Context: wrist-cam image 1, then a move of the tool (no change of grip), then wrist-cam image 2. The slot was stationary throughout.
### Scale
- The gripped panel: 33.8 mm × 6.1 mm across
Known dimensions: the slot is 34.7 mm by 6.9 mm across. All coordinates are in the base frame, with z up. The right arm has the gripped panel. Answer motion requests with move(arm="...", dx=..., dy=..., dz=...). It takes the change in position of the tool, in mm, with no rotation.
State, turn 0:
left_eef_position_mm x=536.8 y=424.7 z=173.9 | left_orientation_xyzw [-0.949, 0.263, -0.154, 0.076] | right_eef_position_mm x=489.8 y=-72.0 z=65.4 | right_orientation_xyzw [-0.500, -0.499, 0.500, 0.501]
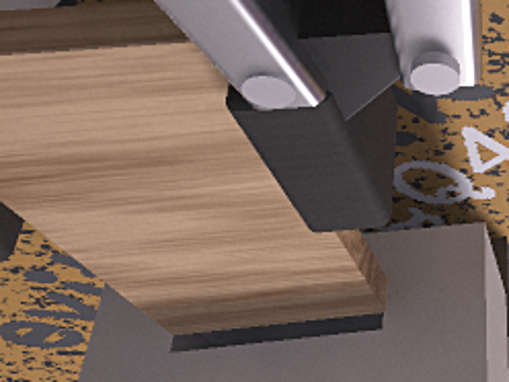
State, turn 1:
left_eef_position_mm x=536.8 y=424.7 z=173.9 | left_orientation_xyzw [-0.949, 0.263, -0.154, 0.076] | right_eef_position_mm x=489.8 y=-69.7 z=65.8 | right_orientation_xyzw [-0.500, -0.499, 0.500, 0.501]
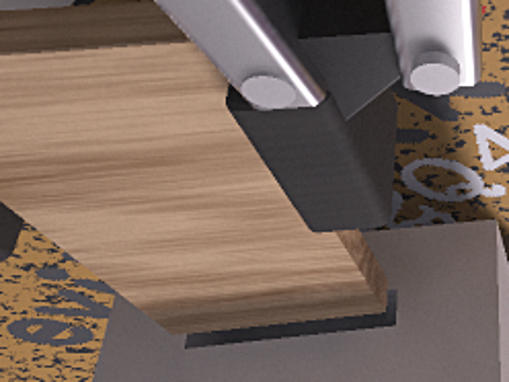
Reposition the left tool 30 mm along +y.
move(arm="left", dx=0.0, dy=30.0, dz=0.0)
